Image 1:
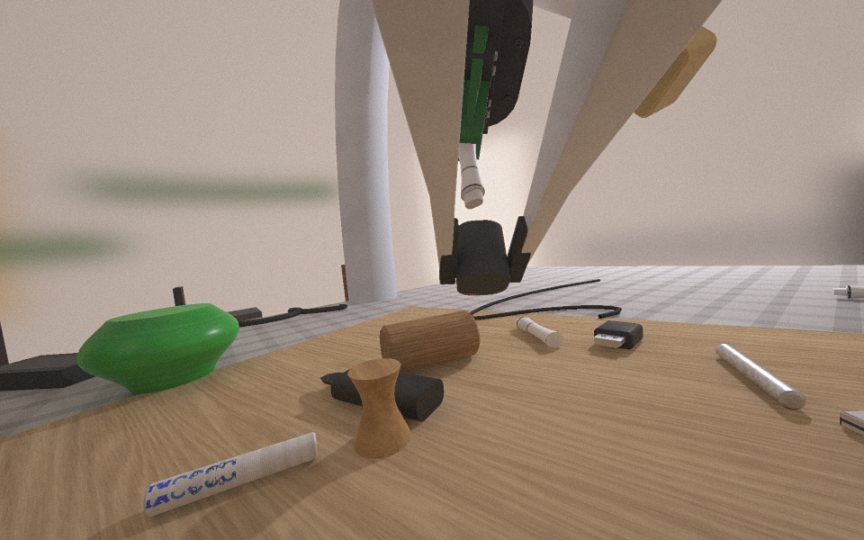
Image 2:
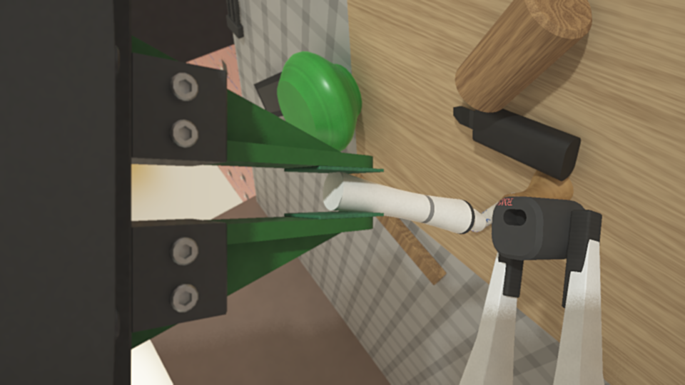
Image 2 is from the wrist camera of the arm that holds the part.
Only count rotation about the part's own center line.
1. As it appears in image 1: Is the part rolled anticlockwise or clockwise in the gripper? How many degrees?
29° anticlockwise

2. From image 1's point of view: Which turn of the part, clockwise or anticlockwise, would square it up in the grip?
clockwise
